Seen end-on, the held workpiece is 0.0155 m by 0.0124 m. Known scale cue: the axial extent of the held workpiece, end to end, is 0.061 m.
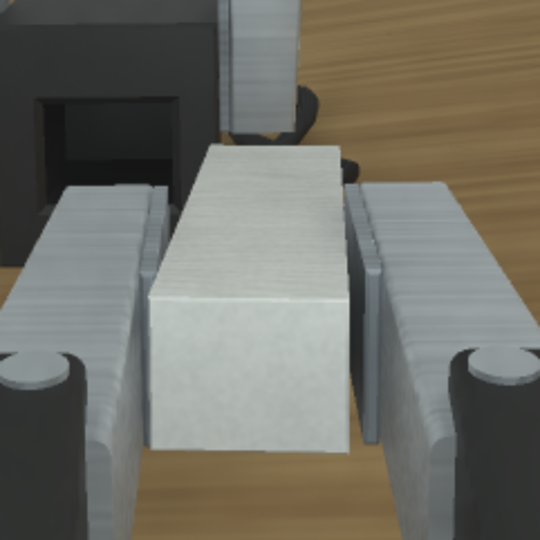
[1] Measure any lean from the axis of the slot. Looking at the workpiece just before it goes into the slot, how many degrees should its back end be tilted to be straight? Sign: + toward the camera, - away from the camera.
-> -3°
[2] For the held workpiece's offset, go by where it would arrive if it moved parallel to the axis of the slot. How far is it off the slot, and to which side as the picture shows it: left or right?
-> 21.4 mm to the right
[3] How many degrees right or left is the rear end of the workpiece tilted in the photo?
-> 4° left.
